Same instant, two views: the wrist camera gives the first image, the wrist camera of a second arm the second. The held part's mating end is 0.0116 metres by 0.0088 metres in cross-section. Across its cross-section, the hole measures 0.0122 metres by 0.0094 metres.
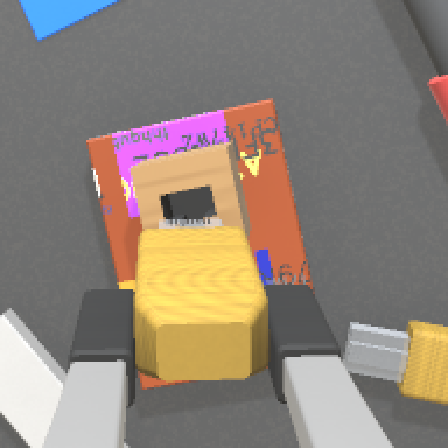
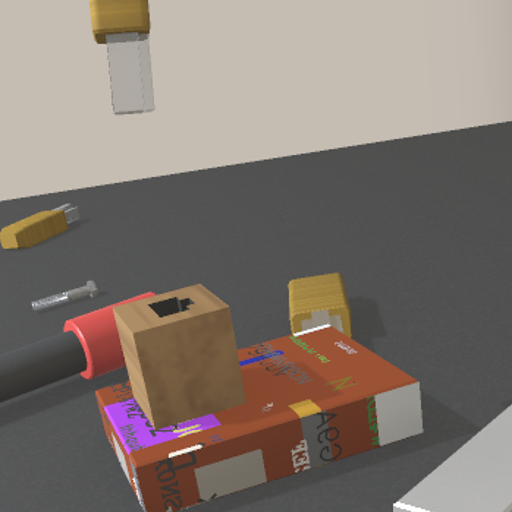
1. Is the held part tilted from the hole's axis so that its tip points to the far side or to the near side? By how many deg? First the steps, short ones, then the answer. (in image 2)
If it were straight, the held part would be seen about 85° from end-on
It's seen about 93° from end-on
Its tail end leans 93 - 85 = 8° to the far side, so its tip points to the near side
=> 8° to the near side

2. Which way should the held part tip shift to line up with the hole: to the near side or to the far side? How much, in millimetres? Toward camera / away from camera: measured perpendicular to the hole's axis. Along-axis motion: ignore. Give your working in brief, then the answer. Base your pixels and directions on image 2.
Tip at (129,112), hole at (168,306)
Gap along the axis ≈ 42.9 mm
Pushed straight in, it lands at (168,300)
Its miss has a component of 6.1 px to the far side
Scale that way ≈ 1.25 px/mm
Offset = 6.1 / 1.25 = 4.9 mm
=> 4.9 mm to the near side

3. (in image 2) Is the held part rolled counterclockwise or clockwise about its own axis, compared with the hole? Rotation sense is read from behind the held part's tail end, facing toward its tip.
clockwise

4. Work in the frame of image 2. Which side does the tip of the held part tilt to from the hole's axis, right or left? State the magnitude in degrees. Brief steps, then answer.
Tip at (129,112)
20 mm back along its center line: (119,10)
If it were straight, that would be at (107,11)
The difference has a component of 11.4 px right
At about 4.83 px/mm, that's 11.4 / 4.83 = 2.4 mm
Its tail end leans asin(2.4 / 20) = 7° that way, so its tip points left
=> 7° left
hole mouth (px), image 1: (188,205)
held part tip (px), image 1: (190,235)
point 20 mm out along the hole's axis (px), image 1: (178,217)
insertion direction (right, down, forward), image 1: [0.16, -0.10, 0.98]
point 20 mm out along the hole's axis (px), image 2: (150,222)
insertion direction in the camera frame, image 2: [0.19, 0.88, 0.44]
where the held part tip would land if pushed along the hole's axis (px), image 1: (208,206)
